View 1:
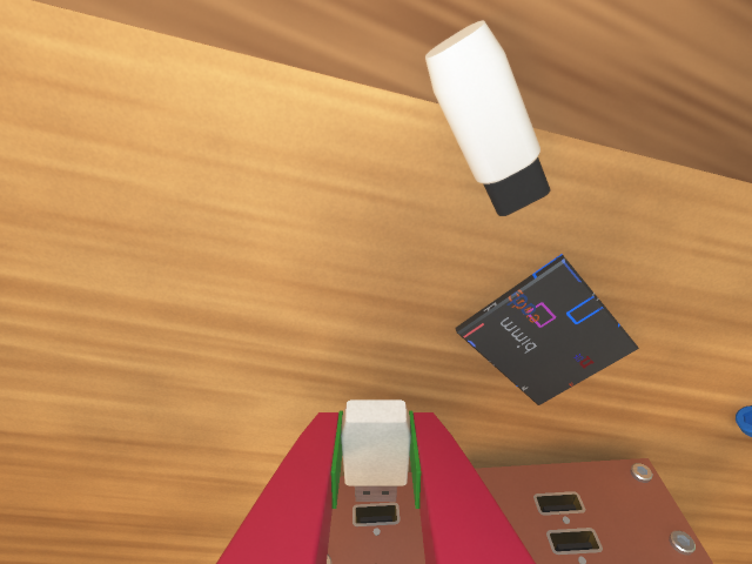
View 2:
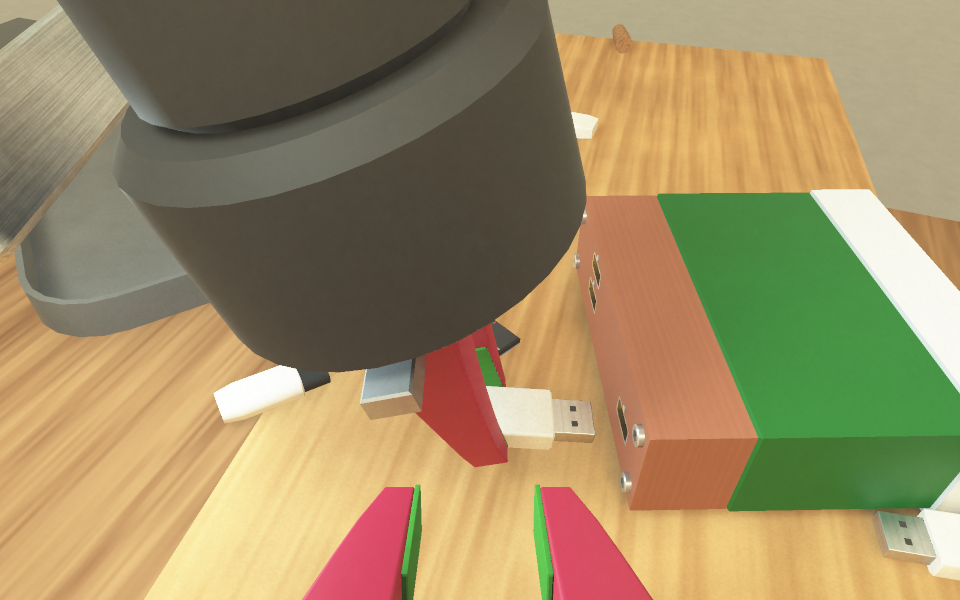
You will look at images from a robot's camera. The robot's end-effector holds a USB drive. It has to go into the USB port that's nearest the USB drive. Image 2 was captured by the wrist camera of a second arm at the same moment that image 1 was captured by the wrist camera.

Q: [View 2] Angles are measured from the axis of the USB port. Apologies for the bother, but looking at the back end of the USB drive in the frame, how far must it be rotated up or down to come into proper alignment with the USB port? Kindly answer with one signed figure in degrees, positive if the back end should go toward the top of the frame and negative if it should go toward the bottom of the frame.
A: -4°
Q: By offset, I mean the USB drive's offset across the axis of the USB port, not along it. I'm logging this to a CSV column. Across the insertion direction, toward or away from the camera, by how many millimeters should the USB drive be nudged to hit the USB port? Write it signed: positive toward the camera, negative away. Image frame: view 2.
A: 1.0
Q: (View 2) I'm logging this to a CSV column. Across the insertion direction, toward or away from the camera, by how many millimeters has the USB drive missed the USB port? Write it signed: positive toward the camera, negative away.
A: -1.0
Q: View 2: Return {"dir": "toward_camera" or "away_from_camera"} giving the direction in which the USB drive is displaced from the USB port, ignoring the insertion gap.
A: {"dir": "away_from_camera"}
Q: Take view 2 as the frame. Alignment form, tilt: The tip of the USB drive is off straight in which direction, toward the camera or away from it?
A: The tip is off straight by 3° away from the camera.
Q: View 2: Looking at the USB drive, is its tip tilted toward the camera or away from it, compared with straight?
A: away
